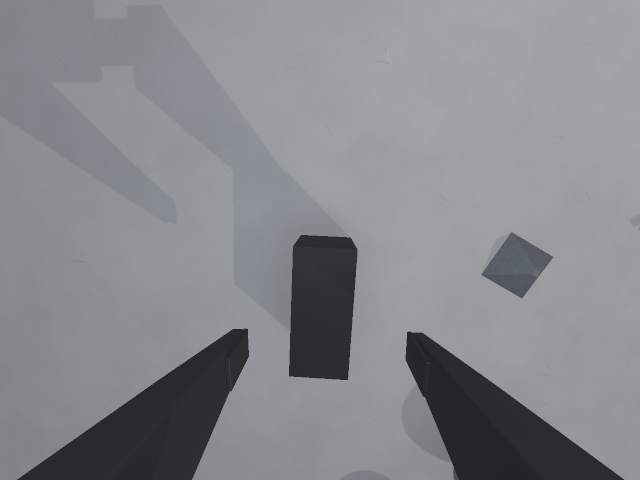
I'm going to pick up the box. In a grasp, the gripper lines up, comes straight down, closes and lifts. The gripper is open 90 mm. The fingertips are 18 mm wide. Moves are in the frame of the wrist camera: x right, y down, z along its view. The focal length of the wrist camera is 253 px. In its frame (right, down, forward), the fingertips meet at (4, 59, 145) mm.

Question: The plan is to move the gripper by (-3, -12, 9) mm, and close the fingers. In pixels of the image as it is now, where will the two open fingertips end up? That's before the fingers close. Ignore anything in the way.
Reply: (248, 316) and (396, 319)

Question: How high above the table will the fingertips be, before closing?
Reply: 57 mm

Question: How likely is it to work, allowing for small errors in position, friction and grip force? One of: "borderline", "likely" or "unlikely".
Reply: unlikely

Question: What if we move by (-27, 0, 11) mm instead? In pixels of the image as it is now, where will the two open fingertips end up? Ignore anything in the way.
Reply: (209, 335) and (355, 338)

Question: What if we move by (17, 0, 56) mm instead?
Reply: (289, 314) and (403, 316)

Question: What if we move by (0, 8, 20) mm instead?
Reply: (257, 342) and (395, 345)

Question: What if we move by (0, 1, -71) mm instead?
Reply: (182, 439) and (488, 449)

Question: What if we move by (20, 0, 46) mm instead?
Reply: (291, 317) and (411, 319)

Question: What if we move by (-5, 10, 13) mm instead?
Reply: (247, 349) and (391, 352)
